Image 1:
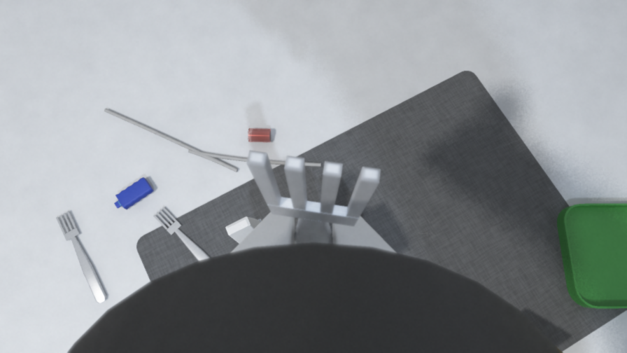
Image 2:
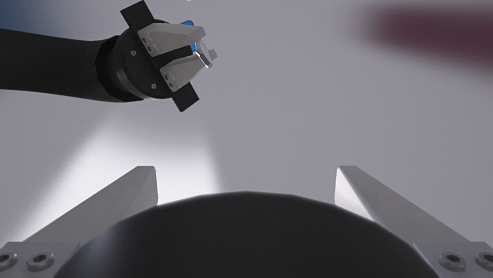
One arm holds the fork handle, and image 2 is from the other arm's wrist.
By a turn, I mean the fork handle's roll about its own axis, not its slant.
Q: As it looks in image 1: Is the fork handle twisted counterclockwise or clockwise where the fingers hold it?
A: clockwise

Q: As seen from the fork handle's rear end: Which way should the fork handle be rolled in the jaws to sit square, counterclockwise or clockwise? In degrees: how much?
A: counterclockwise, 8.6 degrees

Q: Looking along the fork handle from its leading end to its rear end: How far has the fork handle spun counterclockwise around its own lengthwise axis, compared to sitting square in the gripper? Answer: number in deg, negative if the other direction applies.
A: +8.6
